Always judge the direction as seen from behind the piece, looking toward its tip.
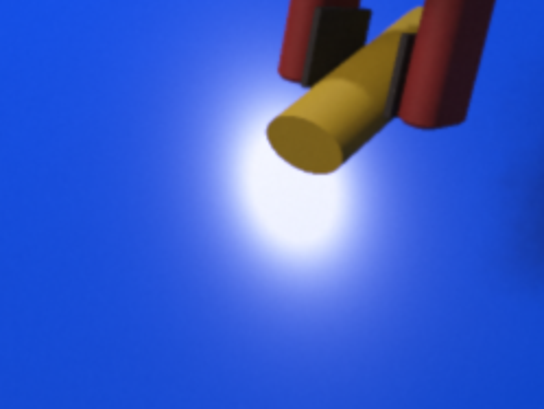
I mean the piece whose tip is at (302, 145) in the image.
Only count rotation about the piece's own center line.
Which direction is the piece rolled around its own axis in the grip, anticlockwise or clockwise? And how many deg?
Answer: clockwise, 15°

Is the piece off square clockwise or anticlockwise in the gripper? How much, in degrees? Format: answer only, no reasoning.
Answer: clockwise, 15°
